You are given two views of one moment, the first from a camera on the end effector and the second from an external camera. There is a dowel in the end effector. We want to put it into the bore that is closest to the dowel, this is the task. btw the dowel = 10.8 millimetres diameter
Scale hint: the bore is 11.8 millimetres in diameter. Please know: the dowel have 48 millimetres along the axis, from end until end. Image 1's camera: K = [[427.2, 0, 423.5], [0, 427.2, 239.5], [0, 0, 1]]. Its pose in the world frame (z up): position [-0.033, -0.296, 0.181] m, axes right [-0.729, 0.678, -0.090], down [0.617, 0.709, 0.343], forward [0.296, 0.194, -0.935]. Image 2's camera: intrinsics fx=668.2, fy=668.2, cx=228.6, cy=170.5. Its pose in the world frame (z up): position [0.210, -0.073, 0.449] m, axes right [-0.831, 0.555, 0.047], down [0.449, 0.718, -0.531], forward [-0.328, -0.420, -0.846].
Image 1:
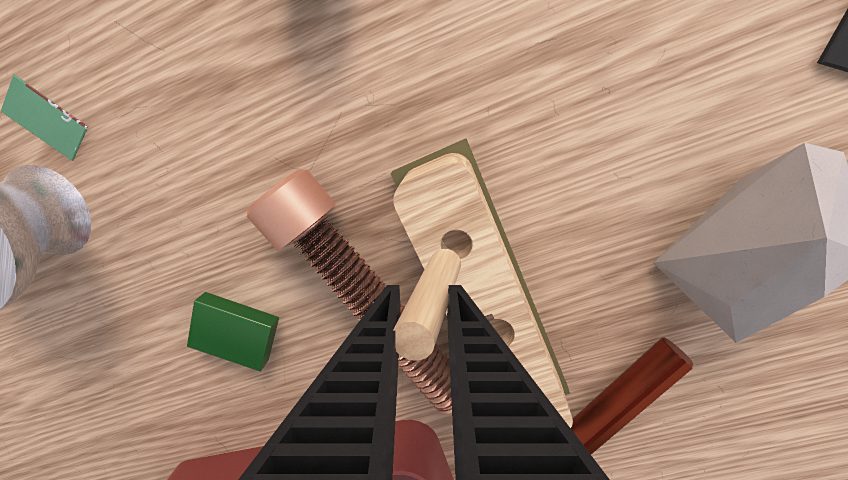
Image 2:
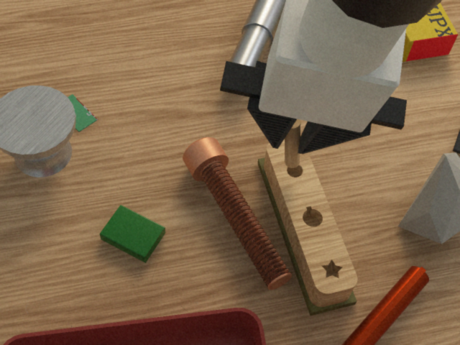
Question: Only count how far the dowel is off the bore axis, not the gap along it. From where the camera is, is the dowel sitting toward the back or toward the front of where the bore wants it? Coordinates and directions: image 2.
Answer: front

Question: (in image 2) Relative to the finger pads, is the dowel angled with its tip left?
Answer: no

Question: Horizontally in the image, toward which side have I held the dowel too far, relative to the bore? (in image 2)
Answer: The left.

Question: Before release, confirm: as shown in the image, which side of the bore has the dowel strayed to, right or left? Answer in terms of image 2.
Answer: Left

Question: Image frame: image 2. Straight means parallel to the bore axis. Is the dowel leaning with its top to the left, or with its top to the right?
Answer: Top to the left
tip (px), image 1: (445, 263)
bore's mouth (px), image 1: (456, 245)
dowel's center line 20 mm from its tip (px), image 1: (434, 289)
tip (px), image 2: (292, 161)
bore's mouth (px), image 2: (294, 170)
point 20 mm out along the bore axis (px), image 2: (298, 155)
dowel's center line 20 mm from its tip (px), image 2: (292, 146)
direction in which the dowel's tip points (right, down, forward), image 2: [0.08, 0.54, 0.84]
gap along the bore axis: 13.2 mm
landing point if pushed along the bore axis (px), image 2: (290, 171)
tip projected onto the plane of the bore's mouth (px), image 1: (447, 249)

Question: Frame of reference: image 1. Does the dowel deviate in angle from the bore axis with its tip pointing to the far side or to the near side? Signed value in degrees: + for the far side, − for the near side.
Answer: -0.7
